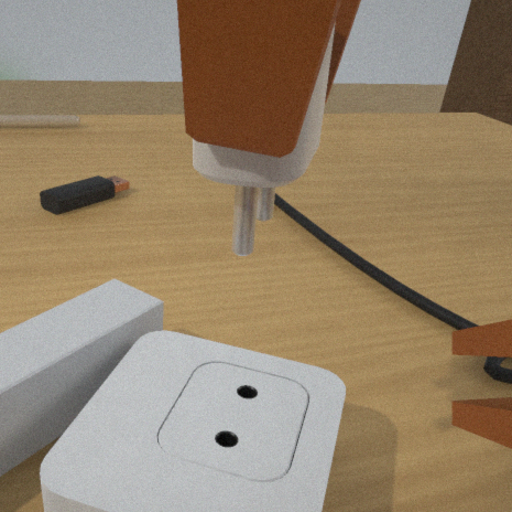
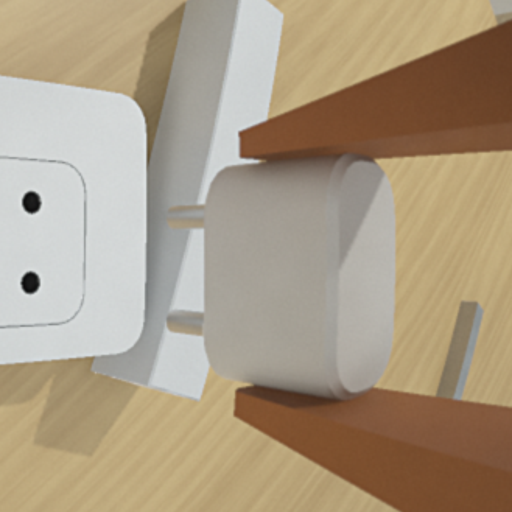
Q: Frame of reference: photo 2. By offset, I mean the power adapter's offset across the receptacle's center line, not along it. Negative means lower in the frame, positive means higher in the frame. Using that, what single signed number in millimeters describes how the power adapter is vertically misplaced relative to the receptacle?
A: -4.3 mm

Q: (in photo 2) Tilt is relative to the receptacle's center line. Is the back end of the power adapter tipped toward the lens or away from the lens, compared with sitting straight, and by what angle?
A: Away from the lens, 2.6°

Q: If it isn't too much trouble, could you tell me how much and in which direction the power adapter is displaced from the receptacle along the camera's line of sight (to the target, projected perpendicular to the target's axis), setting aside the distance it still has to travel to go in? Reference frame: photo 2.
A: 2.8 mm away from the camera

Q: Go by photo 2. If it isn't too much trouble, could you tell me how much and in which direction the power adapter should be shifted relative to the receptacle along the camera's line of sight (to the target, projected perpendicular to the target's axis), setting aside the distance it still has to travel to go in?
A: 2.8 mm toward the camera
